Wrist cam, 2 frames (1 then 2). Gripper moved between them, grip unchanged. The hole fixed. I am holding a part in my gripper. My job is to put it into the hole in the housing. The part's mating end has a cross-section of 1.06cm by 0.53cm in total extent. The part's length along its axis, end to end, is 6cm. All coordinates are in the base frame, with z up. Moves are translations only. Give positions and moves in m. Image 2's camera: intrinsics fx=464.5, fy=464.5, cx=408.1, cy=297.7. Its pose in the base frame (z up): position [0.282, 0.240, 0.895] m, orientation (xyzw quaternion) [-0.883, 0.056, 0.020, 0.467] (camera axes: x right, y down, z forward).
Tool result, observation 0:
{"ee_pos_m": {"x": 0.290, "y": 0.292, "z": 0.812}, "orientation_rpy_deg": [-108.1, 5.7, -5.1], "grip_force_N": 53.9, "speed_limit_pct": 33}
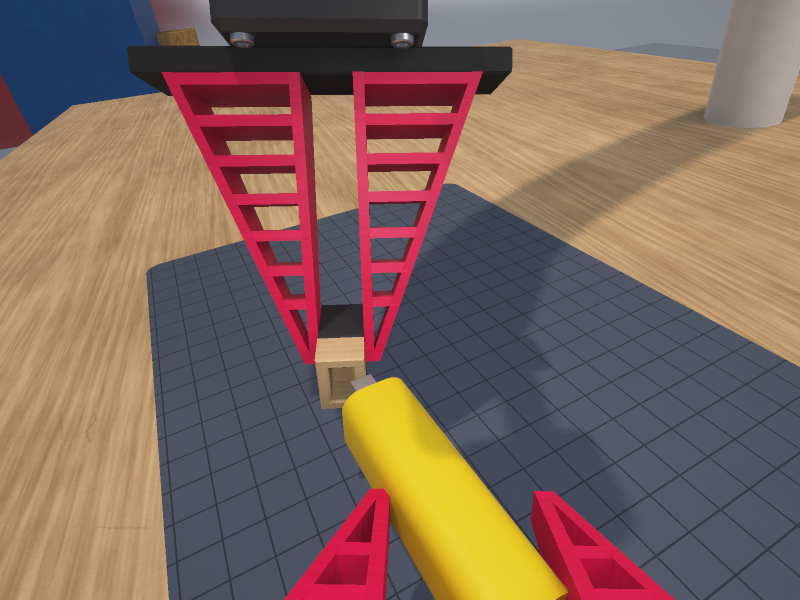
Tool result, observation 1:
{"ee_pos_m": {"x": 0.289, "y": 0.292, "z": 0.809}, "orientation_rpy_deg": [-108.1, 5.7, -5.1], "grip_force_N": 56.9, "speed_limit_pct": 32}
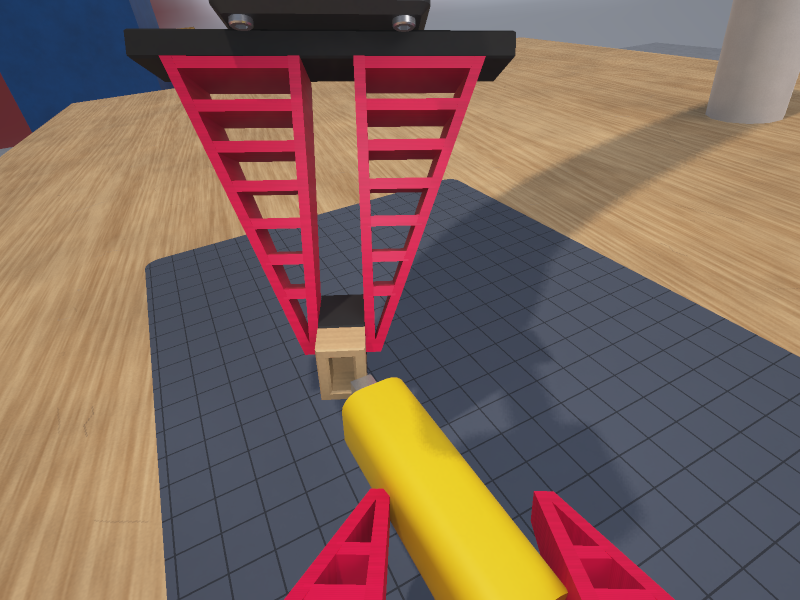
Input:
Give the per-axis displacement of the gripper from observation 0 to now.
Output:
{"x": -0.001, "y": 0.000, "z": -0.003}
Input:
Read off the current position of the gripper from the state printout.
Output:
{"x": 0.289, "y": 0.292, "z": 0.809}
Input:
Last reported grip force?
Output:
56.9 N
